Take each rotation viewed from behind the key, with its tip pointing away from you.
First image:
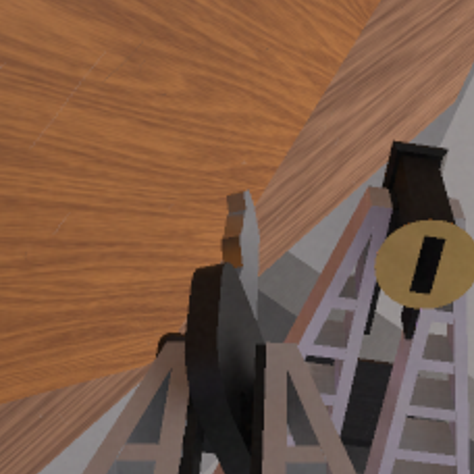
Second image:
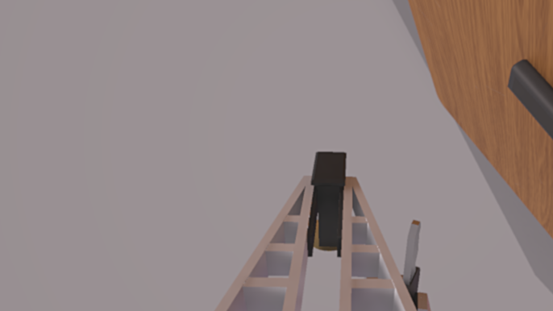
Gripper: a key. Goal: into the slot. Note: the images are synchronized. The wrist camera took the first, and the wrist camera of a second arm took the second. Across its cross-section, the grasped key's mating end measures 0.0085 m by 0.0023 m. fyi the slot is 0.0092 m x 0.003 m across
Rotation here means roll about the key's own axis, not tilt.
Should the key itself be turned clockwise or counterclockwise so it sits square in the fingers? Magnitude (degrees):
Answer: Clockwise, 15 degrees

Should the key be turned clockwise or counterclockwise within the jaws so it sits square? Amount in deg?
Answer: Clockwise, 15 degrees
